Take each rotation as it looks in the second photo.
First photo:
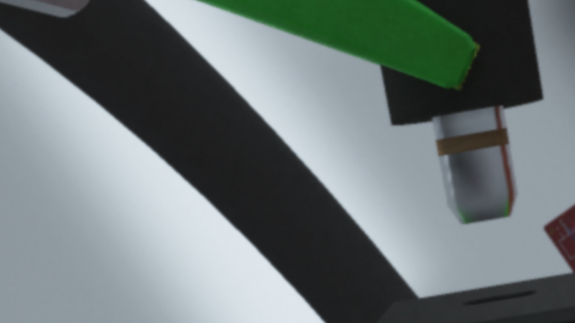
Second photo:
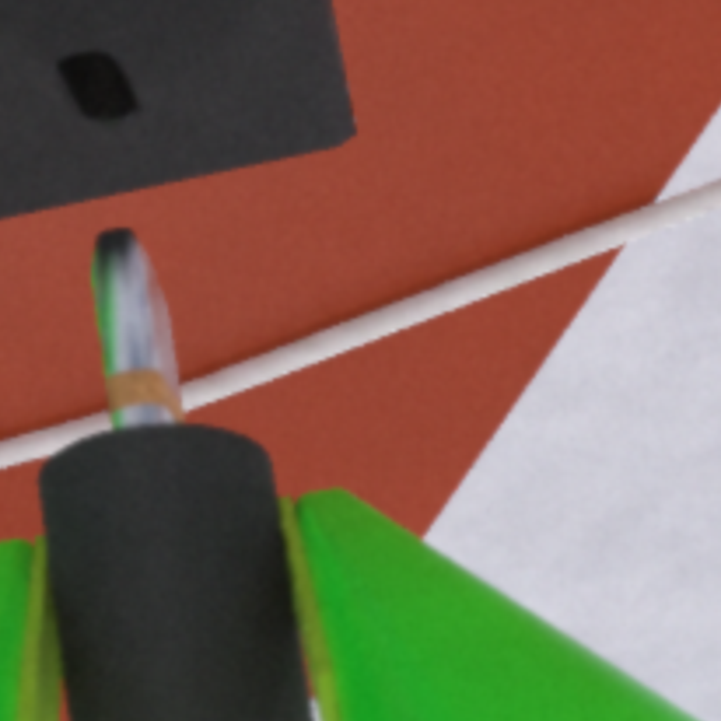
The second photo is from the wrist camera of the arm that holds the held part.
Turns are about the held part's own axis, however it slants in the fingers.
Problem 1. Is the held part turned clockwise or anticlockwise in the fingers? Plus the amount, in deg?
anticlockwise, 7°
